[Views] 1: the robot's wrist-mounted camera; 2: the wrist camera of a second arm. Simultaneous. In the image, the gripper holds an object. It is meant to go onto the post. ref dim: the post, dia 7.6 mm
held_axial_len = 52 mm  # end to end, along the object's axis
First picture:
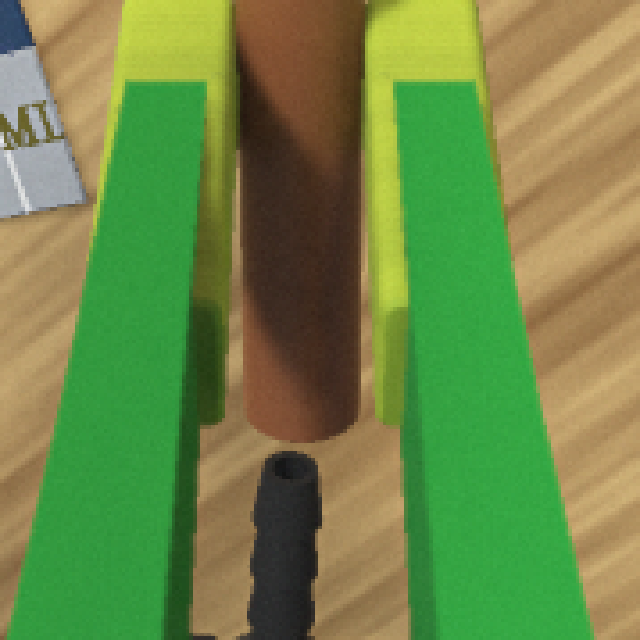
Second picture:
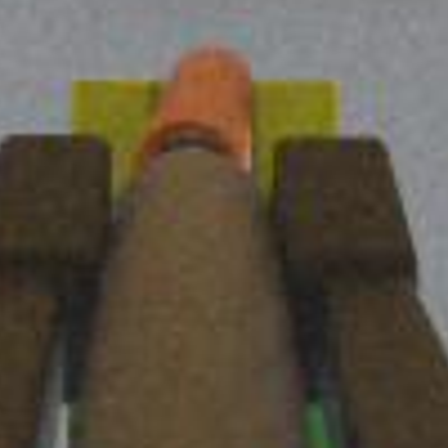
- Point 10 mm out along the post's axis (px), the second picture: (192, 143)
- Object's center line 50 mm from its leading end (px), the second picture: (210, 92)
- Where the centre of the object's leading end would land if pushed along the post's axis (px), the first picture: (296, 489)
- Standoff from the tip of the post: 10.3 mm
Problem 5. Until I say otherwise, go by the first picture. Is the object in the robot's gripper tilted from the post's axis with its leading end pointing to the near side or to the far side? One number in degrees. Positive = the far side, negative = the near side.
-1
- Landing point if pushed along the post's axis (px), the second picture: (186, 196)
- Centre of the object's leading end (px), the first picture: (302, 409)
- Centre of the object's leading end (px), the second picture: (186, 175)
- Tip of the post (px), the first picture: (290, 468)
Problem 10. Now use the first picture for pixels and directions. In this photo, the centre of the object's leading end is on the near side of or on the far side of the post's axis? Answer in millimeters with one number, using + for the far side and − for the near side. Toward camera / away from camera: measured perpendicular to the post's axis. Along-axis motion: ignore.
-3.4
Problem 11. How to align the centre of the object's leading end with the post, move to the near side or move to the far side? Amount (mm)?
Far side, 3.4 mm
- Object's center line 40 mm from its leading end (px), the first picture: (300, 52)
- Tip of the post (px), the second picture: (192, 162)
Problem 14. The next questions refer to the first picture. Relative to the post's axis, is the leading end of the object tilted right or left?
Right
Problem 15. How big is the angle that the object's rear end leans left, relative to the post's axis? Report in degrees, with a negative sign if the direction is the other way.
3
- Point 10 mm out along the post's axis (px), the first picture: (295, 391)
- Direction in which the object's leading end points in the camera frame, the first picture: [0.00, 0.89, 0.45]
